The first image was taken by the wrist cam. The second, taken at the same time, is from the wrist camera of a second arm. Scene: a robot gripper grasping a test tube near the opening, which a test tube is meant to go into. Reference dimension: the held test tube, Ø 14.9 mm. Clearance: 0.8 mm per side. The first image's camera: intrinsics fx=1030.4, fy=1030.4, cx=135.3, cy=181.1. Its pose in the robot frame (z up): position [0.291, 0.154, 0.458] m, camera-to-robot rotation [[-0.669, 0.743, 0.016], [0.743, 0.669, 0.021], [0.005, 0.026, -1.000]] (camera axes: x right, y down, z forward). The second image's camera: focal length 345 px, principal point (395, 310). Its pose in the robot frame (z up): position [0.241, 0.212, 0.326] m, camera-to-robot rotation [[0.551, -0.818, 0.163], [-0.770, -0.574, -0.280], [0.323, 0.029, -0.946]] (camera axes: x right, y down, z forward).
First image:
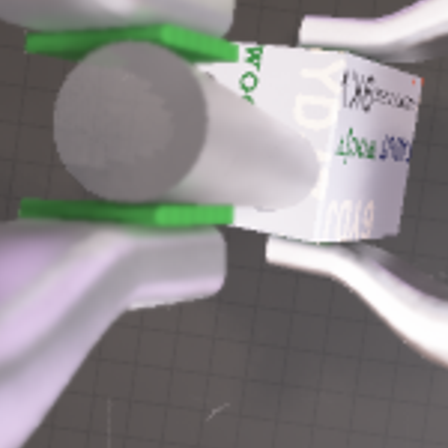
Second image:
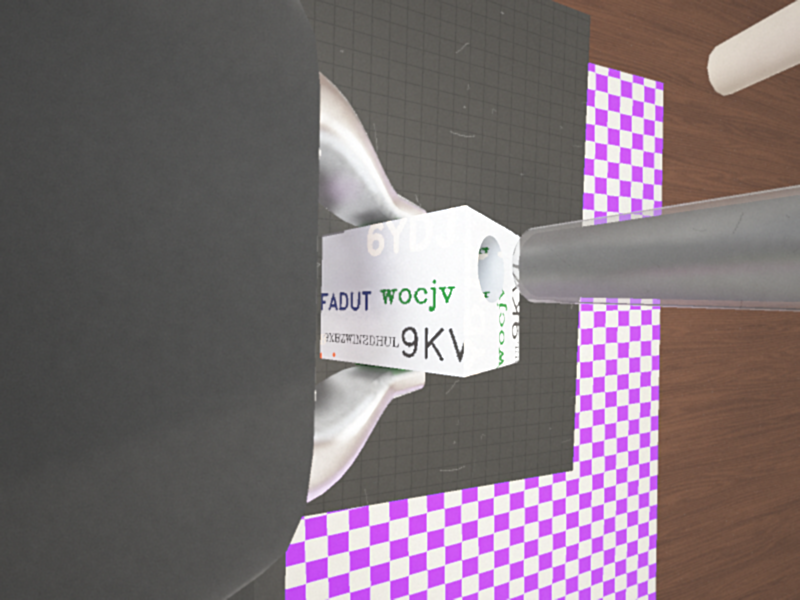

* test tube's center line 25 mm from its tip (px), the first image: (257, 161)
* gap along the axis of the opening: 11.9 mm
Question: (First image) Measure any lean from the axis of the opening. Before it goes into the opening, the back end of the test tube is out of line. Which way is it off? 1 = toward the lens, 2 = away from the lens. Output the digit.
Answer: 1
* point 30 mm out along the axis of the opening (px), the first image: (192, 164)
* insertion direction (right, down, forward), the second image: [-0.79, 0.00, 0.62]
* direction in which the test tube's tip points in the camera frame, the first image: [0.27, 0.03, 0.96]
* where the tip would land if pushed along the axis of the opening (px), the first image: (304, 170)
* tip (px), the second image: (532, 265)
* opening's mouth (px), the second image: (491, 269)
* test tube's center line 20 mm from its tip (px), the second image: (647, 258)
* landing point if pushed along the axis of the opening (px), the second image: (477, 269)
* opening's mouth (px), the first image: (266, 169)
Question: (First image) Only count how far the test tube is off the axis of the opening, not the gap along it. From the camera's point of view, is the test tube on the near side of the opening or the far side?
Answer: The near side.
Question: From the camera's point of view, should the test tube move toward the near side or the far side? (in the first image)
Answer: Toward the far side.
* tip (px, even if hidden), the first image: (279, 168)
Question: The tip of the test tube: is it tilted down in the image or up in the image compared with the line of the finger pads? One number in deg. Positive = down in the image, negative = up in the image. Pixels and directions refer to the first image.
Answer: 1
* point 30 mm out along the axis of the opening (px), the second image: (643, 257)
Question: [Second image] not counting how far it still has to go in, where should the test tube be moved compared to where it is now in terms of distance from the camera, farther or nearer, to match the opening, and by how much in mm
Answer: farther, 8.1 mm
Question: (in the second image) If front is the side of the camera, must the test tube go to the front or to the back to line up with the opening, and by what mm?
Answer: To the back, 8.1 mm.
